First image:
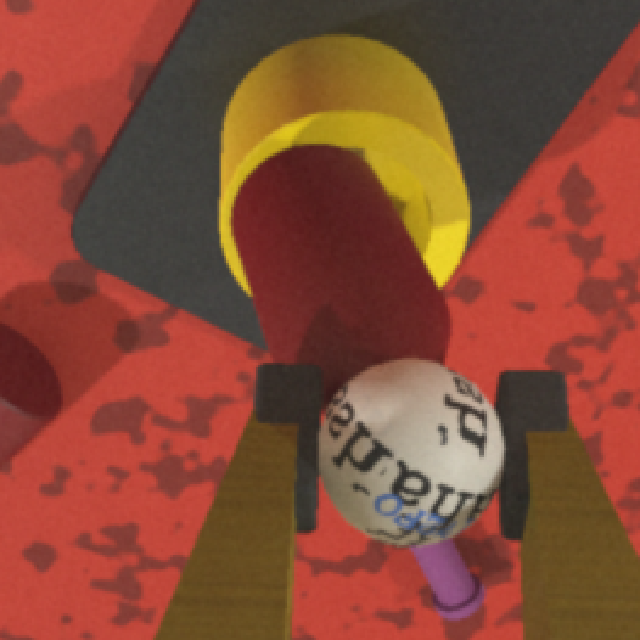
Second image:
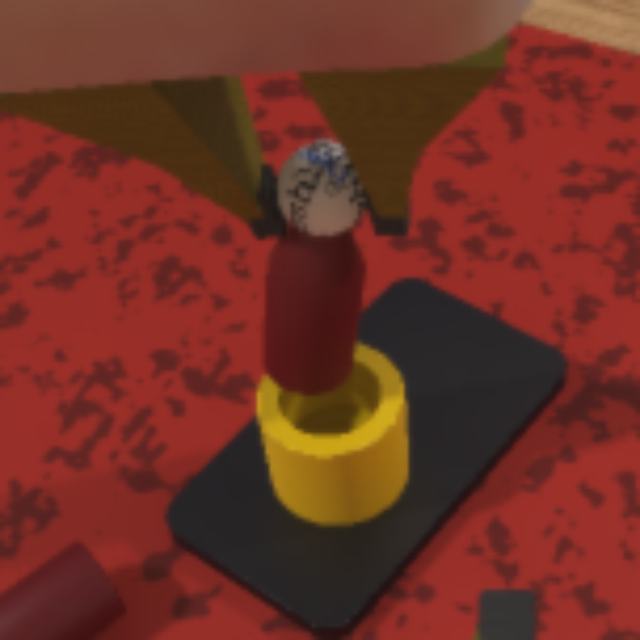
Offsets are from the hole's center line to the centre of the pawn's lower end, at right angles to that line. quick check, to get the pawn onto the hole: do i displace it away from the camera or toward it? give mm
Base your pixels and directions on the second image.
toward the camera, 6 mm
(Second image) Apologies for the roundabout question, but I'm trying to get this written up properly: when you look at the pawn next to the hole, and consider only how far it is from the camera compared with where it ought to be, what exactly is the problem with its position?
It's too far from the camera
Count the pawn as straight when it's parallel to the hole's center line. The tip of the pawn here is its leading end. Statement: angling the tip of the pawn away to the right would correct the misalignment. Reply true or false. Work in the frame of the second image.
true
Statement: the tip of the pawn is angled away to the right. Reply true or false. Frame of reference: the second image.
false
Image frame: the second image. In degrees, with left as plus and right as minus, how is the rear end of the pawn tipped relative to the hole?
-9°
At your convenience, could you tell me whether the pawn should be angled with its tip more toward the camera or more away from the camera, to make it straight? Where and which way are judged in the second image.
Toward
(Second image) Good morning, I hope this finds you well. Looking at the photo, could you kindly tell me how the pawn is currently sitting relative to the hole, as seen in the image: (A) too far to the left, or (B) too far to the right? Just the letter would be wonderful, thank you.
A
